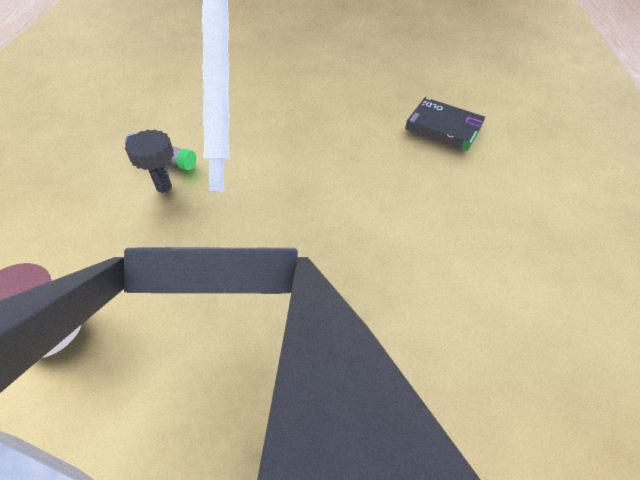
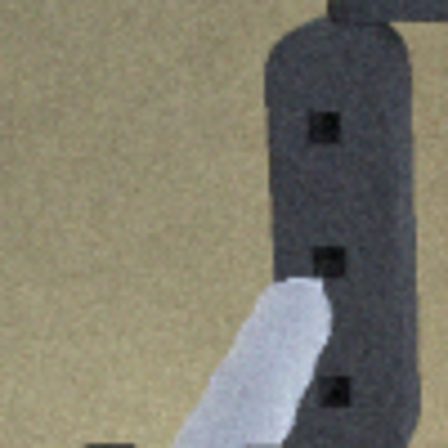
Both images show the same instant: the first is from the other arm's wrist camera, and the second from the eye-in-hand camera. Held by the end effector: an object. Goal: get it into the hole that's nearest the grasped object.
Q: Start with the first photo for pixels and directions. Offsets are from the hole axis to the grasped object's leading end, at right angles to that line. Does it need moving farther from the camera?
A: Yes.

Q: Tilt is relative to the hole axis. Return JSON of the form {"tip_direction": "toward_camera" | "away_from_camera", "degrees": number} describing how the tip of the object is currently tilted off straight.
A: {"tip_direction": "away_from_camera", "degrees": 4}

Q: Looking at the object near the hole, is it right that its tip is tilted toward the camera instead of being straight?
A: No

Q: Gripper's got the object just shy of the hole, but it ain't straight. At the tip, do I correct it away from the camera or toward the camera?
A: Toward

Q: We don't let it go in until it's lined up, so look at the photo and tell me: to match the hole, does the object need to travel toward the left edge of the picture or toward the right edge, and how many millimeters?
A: Toward the left edge, 0.8 mm

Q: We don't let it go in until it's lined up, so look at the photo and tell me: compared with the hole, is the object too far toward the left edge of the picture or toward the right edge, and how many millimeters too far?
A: Toward the right edge, 0.8 mm

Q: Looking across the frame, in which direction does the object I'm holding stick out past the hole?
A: To the right.
